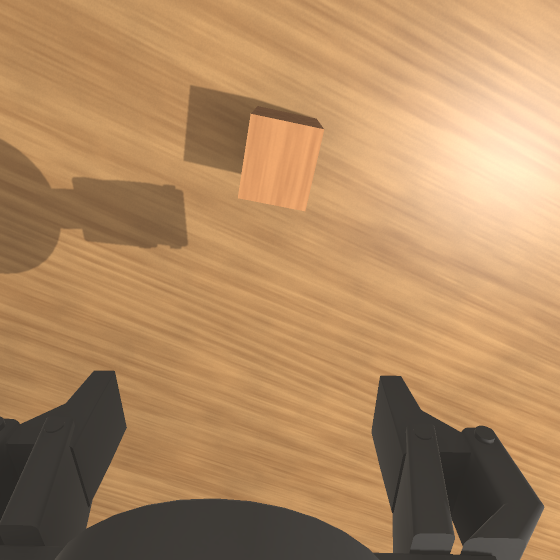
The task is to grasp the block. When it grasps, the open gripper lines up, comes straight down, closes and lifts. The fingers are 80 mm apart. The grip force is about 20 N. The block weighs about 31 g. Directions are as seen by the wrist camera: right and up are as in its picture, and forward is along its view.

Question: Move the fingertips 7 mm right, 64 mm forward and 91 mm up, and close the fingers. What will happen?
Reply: It's held firmly, and lifts cleanly.

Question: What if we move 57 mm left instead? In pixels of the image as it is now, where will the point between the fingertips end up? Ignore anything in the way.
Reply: (67, 403)

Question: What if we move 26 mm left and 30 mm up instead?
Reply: (165, 306)

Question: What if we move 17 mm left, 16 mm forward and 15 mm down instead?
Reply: (203, 430)

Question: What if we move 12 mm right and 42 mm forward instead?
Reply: (285, 373)
